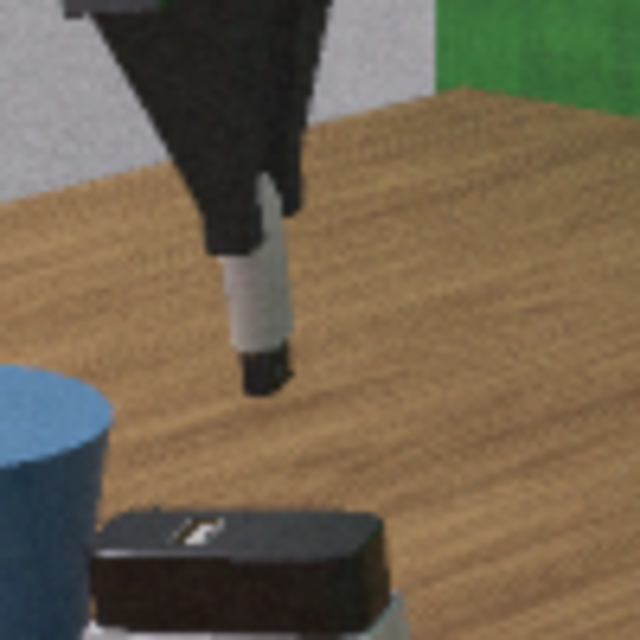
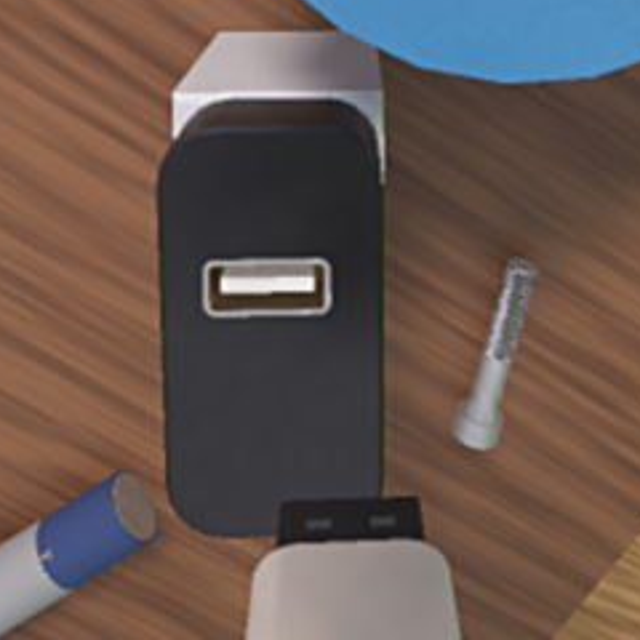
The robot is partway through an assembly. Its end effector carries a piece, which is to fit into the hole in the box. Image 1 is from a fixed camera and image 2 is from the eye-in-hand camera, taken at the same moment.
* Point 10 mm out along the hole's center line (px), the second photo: (259, 324)
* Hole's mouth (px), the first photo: (197, 531)
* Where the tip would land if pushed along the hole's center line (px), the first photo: (284, 515)
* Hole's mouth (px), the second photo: (267, 287)
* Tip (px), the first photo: (269, 386)

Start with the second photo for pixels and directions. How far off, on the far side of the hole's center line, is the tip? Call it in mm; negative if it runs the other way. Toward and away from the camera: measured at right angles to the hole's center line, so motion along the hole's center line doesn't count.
12.5

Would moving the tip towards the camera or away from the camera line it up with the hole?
Towards

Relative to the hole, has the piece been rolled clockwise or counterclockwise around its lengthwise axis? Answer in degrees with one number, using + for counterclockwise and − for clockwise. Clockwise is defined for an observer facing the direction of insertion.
0
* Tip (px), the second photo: (350, 523)
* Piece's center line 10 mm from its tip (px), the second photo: (352, 595)
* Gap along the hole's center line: 25.0 mm
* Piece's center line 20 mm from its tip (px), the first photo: (257, 281)
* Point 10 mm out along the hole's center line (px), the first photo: (191, 479)
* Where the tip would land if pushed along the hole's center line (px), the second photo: (350, 392)
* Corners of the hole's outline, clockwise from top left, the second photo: (207, 265), (325, 263), (325, 309), (209, 311)
